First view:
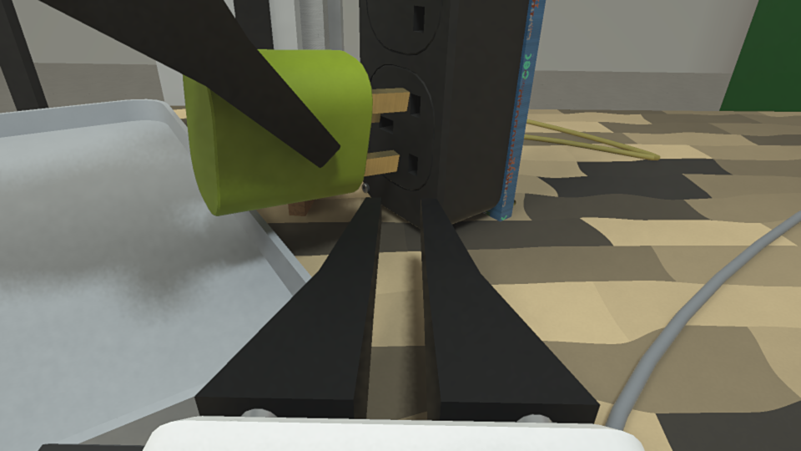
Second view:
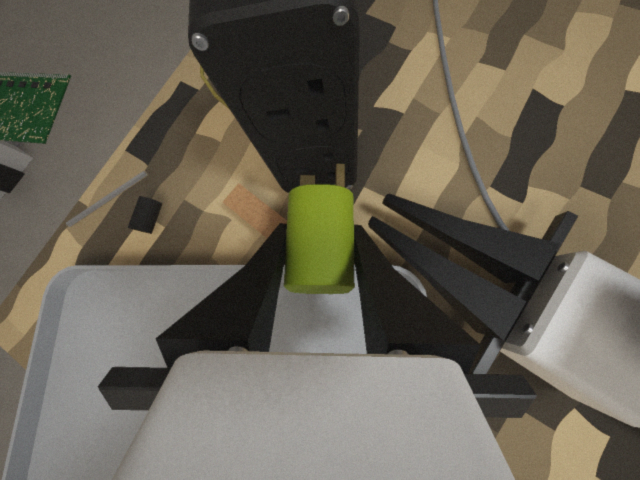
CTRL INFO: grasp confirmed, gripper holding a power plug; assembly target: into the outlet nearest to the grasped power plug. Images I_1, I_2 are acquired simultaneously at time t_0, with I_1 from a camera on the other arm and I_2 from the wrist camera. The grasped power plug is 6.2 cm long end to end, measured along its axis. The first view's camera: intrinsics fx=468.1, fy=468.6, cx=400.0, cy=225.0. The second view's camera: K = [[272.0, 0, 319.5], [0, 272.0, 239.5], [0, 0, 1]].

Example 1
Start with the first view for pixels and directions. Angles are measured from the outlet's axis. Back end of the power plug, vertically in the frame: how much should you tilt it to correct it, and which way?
5.4°, down
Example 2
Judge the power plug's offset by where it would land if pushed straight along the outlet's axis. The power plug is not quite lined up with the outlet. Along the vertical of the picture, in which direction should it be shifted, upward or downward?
Downward
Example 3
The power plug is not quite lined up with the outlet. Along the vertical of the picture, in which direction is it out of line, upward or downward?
Upward
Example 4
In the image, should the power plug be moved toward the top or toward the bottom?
Bottom
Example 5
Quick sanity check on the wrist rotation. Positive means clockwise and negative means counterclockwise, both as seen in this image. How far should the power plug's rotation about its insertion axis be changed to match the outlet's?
-7.5°
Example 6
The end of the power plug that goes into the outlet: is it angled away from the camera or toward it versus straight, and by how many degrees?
Toward the camera, 3.0°
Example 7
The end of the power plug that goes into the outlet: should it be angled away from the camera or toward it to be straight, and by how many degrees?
Away from the camera, 3.0°
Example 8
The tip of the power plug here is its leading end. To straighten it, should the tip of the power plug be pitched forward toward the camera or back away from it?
The tip should be pitched back away from the camera.
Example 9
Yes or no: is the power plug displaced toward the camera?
Yes
